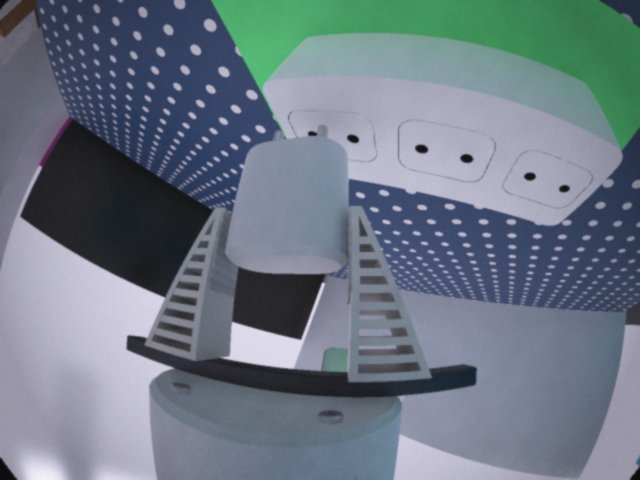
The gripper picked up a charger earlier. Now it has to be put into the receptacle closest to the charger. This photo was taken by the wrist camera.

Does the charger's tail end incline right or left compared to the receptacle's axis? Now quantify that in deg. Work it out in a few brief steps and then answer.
Tip at (300, 130)
50 mm back along its center line: (286, 241)
If it were straight, that would be at (247, 236)
The difference has a component of 38.2 px right
At about 2.99 px/mm, that's 38.2 / 2.99 = 12.8 mm
Its tail end leans asin(12.8 / 50) = 15° that way, so its tip points left
So: right, 15°

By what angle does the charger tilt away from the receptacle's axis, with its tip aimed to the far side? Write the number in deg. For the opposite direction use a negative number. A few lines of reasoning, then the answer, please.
If it were straight, the charger would be seen about 53° from end-on
It's seen about 44° from end-on
Its tail end leans 53 - 44 = 9° to the near side, so its tip points to the far side
So: 9

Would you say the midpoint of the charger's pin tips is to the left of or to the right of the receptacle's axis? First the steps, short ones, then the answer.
Tip at (300, 130), receptacle at (332, 136)
Gap along the axis ≈ 5.5 mm
Pushed straight in, it lands at (305, 121)
Its miss has a component of 31.0 px left
Scale that way ≈ 2.27 px/mm
Offset = 31.0 / 2.27 = 13.7 mm
So: left

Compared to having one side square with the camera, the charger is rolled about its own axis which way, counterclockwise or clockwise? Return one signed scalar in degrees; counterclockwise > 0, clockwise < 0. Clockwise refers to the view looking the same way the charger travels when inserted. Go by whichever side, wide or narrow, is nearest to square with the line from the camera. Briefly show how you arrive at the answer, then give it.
Across its tip, its midline runs from (275, 134) to (327, 127)
Square to the camera, that would run from (273, 127) to (327, 134)
So it's rolled about 20° counterclockwise
So: 20
